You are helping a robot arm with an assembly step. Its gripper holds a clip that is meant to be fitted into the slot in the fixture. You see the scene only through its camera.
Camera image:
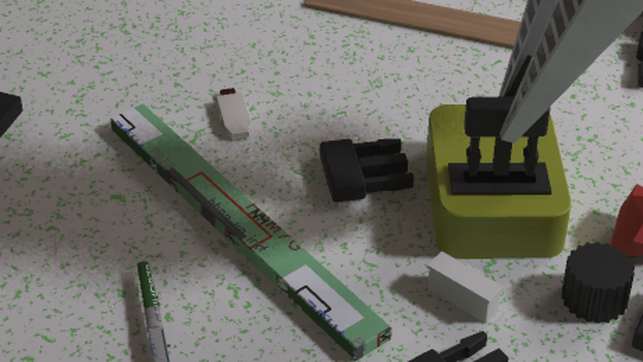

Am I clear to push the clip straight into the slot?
Yes. It's lined up and straight, so guide it straight in.
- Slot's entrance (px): (499, 177)
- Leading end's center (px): (500, 170)
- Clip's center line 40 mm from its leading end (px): (508, 104)
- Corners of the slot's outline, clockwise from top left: (462, 171), (534, 171), (536, 182), (464, 183)
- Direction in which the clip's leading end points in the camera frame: [0.01, 0.79, 0.62]
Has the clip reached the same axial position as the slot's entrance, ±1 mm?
No
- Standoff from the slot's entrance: 3.9 mm
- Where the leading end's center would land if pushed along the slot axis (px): (499, 177)
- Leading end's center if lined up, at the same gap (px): (500, 170)
